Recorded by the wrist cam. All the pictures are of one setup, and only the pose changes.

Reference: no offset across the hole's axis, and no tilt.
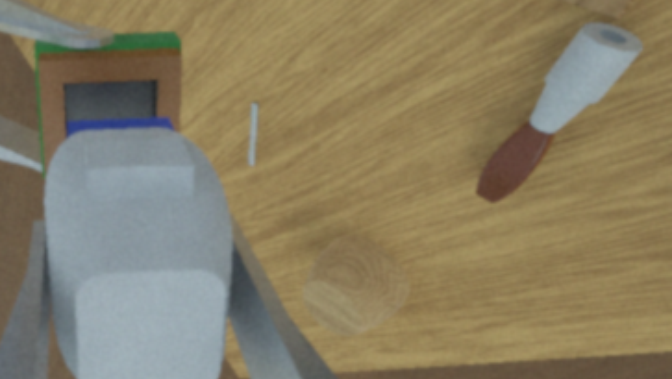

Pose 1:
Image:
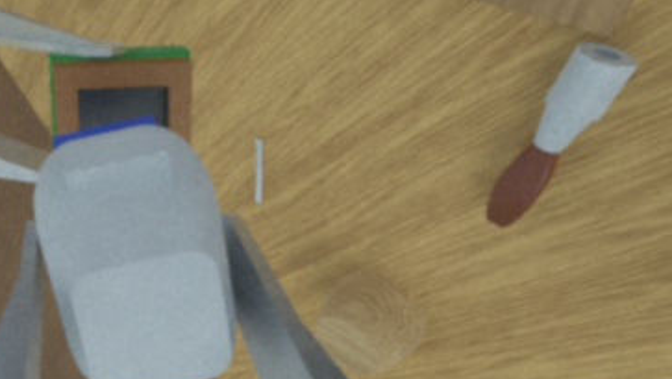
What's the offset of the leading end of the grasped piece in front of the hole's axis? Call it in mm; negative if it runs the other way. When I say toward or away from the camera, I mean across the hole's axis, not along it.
0
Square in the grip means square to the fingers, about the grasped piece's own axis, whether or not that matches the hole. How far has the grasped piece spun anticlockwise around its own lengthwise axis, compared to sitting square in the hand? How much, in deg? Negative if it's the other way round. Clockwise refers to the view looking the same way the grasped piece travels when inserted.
+10
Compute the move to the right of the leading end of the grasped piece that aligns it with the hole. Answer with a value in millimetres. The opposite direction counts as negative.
+6

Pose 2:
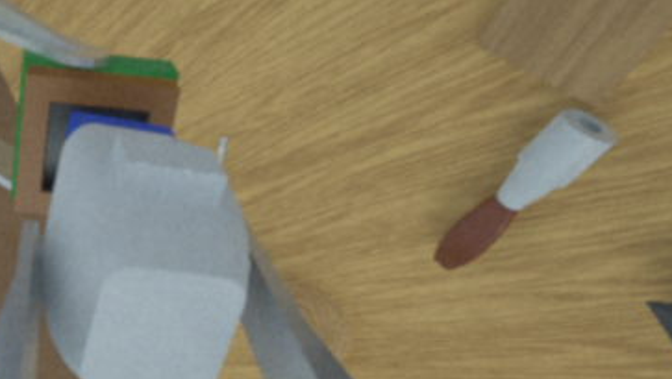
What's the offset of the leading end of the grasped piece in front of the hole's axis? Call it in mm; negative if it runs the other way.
+2
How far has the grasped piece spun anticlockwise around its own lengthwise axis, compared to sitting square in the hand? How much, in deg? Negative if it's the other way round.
-14
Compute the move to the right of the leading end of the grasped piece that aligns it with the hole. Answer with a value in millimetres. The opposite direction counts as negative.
-4

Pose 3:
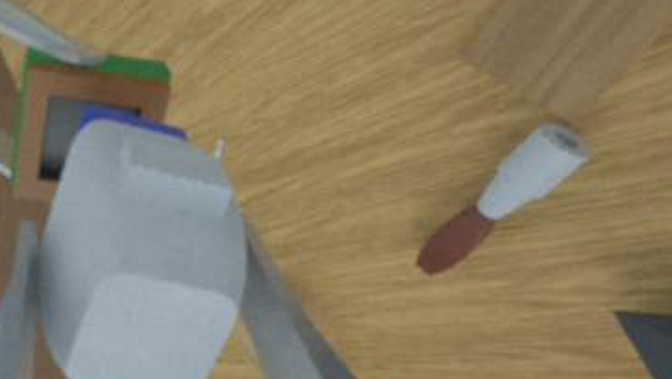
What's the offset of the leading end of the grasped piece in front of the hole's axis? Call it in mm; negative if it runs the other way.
+5
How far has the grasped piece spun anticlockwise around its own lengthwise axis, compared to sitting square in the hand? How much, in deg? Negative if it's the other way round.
-18
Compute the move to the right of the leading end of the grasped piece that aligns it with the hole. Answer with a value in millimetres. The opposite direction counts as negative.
-8
